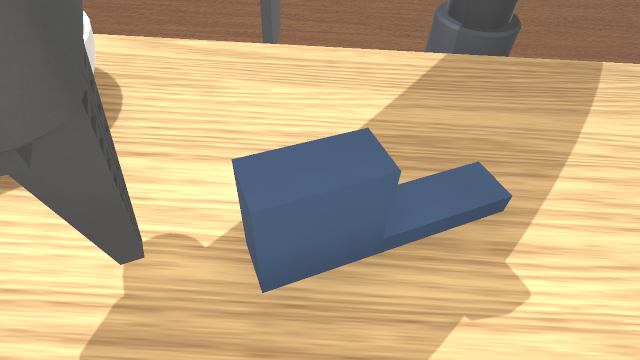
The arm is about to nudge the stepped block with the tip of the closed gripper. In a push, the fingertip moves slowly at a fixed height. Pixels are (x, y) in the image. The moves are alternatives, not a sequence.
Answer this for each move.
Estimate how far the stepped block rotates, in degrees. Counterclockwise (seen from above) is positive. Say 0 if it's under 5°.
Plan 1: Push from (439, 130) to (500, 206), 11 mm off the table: -19
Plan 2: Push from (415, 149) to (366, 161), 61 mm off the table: 0
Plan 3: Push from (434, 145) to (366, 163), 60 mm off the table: 0
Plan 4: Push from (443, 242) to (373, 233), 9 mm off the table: 6
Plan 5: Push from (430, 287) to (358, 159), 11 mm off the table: 49
